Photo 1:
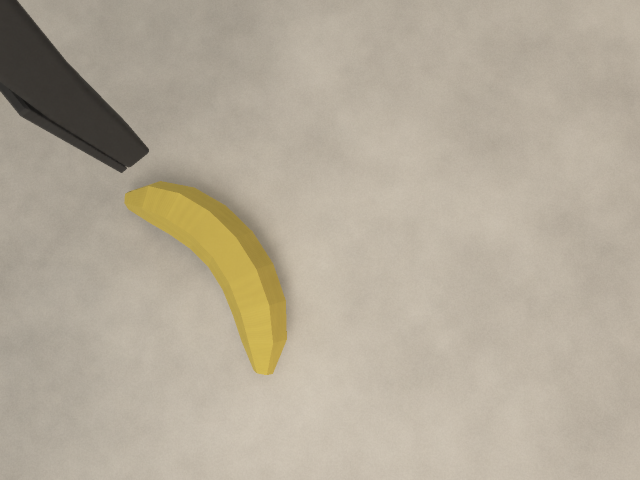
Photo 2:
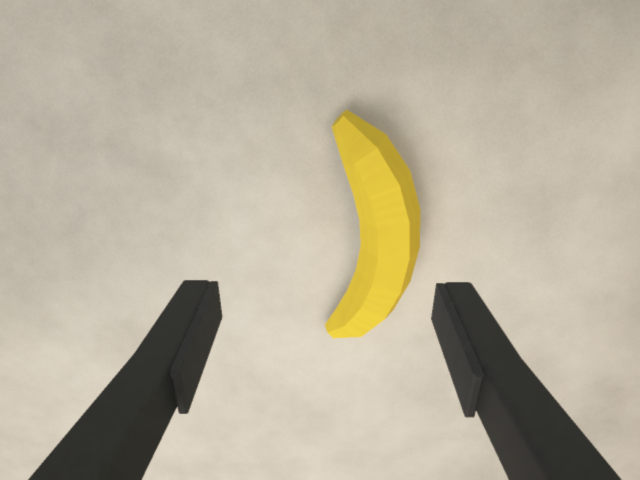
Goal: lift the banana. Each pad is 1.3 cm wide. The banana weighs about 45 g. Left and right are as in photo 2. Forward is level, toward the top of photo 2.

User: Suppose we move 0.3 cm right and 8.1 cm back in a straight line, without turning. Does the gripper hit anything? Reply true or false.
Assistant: false
